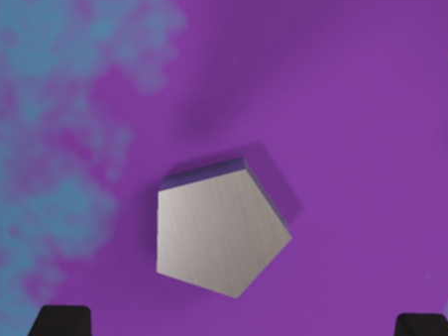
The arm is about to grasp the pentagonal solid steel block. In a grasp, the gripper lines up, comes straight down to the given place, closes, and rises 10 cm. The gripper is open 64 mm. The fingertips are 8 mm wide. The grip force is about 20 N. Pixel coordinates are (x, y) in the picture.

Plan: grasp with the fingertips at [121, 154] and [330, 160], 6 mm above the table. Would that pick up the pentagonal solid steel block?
No.
